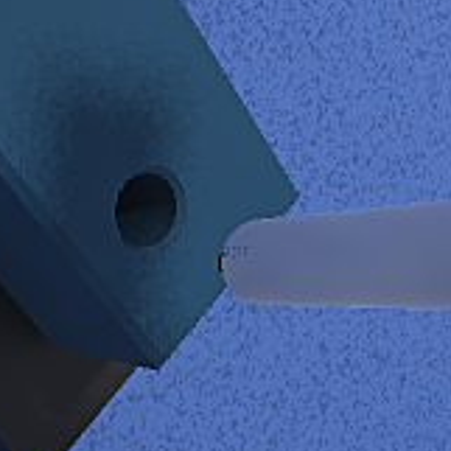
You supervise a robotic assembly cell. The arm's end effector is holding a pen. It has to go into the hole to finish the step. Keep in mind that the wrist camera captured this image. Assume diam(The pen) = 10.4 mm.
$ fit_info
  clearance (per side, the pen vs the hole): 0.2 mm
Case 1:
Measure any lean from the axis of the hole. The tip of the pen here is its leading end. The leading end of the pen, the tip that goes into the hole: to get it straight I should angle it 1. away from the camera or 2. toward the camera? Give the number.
2
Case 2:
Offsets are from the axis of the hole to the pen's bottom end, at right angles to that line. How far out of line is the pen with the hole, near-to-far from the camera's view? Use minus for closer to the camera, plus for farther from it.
-4.9 mm
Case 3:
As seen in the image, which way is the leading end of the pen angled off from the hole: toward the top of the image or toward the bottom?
bottom
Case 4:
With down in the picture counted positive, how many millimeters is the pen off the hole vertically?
5.8 mm
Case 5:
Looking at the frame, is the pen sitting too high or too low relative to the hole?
Too low
